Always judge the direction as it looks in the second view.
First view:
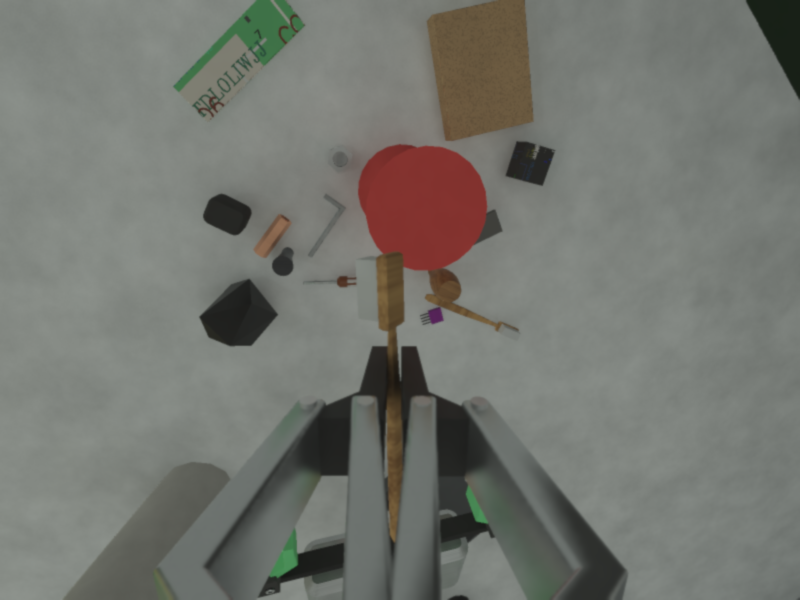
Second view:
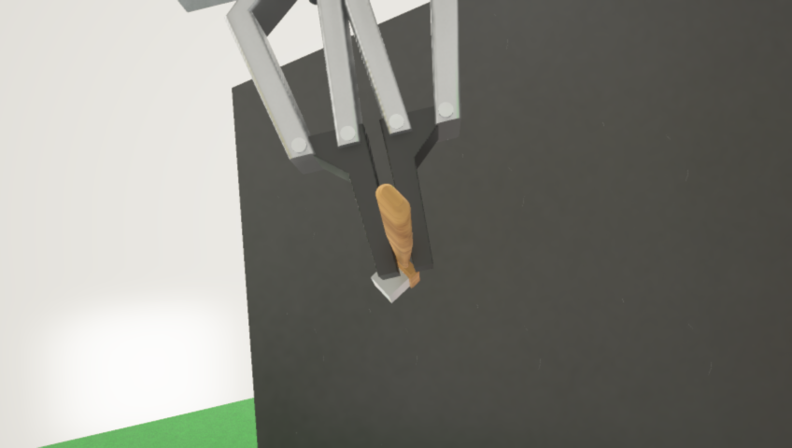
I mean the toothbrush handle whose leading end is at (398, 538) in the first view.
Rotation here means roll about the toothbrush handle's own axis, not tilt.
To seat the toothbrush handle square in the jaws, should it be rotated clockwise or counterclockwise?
Clockwise
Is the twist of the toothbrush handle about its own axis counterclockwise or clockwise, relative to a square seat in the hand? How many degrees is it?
Counterclockwise, 30°
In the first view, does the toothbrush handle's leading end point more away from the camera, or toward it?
Away
